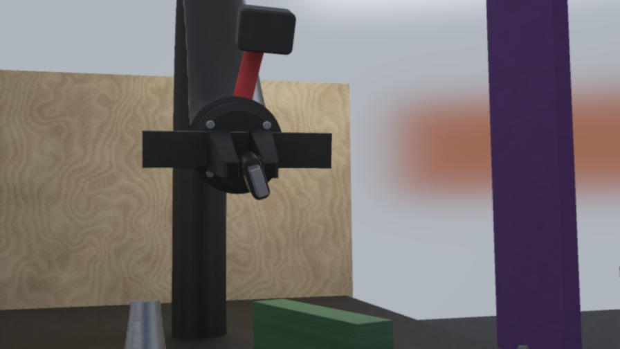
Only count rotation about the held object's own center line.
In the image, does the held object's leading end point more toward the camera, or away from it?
toward
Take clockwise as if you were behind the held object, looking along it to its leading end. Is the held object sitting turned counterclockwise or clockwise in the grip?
clockwise
